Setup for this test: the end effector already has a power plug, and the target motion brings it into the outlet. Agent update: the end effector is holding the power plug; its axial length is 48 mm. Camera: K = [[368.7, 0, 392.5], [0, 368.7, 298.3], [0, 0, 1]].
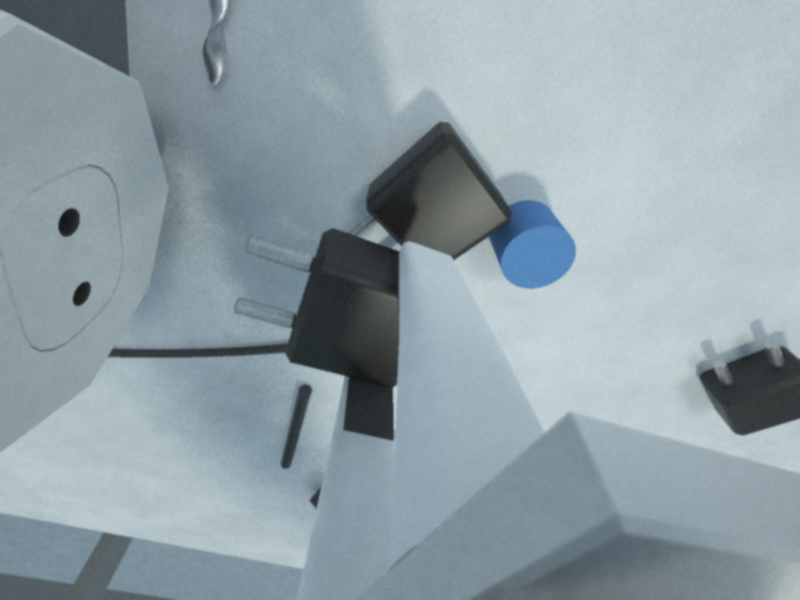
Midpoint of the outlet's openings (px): (76, 260)
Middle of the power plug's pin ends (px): (241, 276)
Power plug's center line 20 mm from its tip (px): (321, 300)
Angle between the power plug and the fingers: 90 degrees
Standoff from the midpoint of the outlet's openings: 31.8 mm

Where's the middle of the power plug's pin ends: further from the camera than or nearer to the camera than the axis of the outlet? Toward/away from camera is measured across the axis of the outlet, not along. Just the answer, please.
Further

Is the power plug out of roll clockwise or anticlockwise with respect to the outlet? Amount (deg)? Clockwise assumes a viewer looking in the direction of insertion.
1 degree clockwise

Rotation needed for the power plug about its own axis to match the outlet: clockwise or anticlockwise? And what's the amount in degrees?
1 degree anticlockwise

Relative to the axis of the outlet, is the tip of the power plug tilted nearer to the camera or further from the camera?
Nearer
